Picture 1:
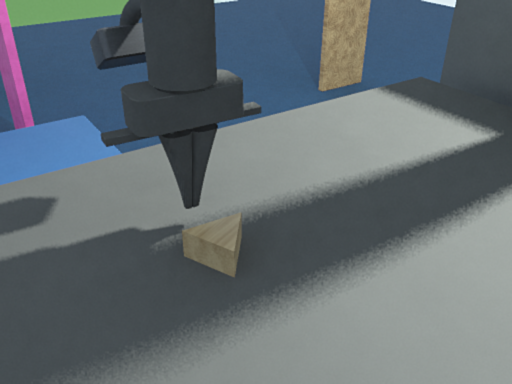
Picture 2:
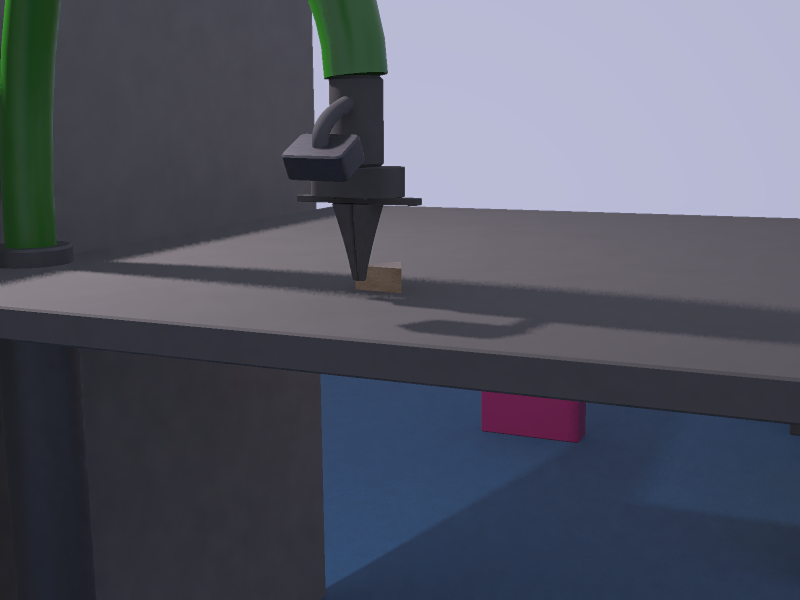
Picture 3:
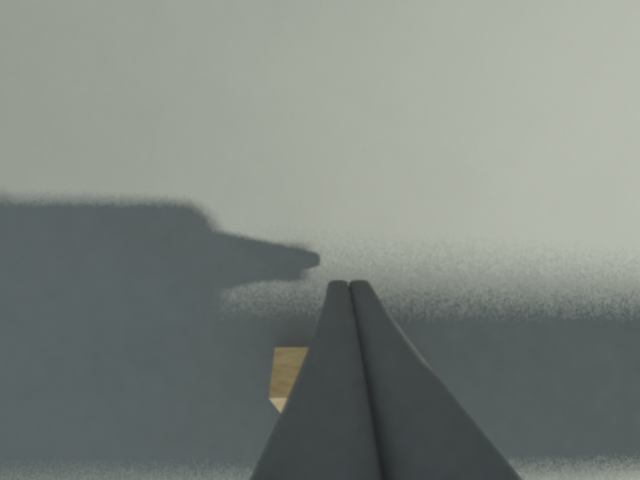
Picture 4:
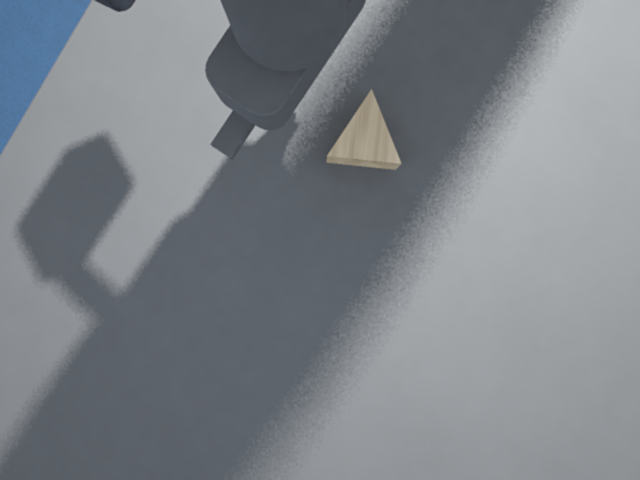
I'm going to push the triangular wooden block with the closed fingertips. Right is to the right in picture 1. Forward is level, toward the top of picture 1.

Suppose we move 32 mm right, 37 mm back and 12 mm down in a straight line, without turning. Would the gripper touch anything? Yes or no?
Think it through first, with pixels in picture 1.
Path of the gripper's tip: [191, 206] to [230, 248]
Height above the table: 15 mm to 3 mm
After 33 mm, a finger hits the triangular wooden block at [224, 217].
Answer: Yes
